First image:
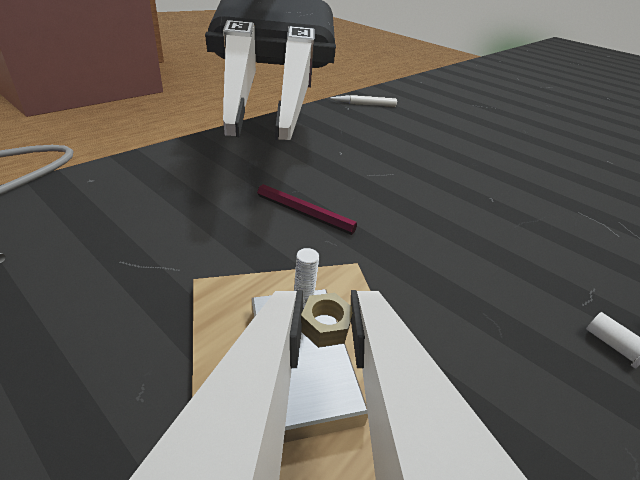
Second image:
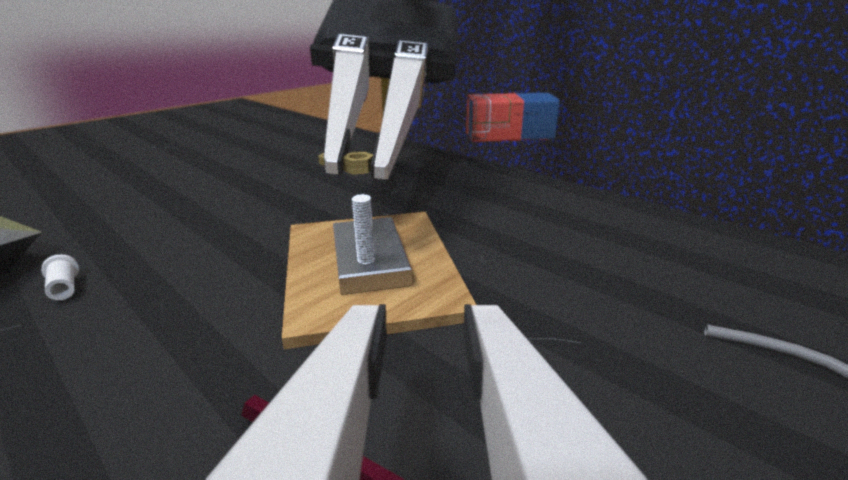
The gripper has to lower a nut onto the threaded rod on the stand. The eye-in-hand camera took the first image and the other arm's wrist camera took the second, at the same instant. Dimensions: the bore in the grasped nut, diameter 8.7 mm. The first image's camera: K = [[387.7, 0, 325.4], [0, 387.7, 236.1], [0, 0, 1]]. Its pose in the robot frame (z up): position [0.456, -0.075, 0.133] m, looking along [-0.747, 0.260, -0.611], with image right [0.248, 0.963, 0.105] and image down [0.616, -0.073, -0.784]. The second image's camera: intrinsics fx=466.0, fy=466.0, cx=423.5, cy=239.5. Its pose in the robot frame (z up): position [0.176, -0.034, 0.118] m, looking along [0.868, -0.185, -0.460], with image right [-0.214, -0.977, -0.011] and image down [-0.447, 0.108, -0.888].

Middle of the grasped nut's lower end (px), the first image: (325, 327)
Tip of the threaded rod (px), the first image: (308, 255)
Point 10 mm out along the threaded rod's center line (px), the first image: (310, 232)
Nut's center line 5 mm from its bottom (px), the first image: (327, 315)
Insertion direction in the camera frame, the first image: [-0.11, 0.78, 0.61]
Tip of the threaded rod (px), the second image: (361, 197)
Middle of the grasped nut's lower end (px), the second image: (359, 169)
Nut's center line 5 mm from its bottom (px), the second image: (358, 159)
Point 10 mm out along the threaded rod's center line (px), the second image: (359, 175)
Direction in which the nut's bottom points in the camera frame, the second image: [0.01, 0.89, 0.45]
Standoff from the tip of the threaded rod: 1 mm
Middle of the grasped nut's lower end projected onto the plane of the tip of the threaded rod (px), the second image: (359, 172)
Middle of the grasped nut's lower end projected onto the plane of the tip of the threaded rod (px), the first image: (324, 330)
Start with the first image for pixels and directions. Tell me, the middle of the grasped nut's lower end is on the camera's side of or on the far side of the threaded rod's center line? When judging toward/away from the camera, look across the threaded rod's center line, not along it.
Camera's side
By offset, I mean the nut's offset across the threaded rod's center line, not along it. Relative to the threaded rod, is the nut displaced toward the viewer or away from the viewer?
Toward the viewer
